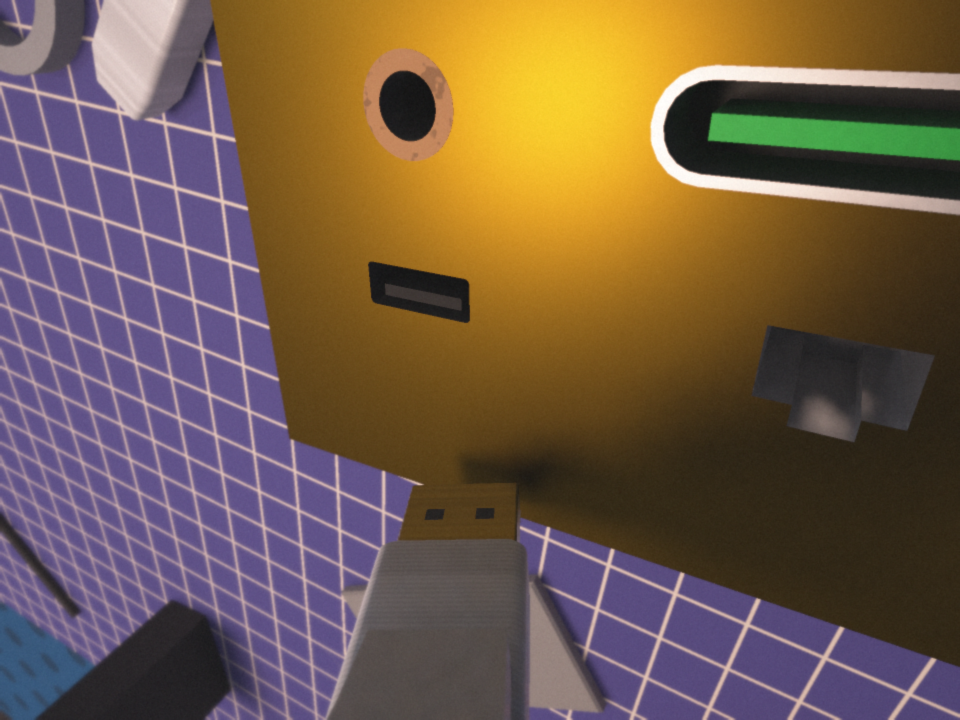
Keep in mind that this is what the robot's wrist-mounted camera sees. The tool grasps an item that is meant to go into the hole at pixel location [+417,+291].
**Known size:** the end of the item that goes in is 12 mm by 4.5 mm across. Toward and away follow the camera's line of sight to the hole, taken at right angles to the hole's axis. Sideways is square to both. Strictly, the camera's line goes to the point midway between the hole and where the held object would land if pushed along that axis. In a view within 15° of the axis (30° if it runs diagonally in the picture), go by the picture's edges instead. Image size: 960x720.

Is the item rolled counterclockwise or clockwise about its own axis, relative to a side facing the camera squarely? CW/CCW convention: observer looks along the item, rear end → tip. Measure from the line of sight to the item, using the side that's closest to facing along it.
Counterclockwise

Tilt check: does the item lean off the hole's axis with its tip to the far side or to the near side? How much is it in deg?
19° to the far side

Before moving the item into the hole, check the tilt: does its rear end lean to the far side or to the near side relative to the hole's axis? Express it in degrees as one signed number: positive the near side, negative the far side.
19

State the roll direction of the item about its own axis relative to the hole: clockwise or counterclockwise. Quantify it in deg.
5° counterclockwise

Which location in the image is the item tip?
(466,499)

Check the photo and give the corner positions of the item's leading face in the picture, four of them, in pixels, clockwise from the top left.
(412,483), (518,481), (520,514), (416,516)

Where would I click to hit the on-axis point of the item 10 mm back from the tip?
(457,559)

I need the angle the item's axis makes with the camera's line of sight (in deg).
36

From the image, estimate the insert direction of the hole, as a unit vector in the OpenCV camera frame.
[0.46, -0.43, 0.78]

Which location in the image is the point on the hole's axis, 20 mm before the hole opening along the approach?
(290,377)

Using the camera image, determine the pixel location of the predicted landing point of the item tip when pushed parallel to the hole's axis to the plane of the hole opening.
(483,478)

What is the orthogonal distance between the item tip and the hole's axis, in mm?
23.7
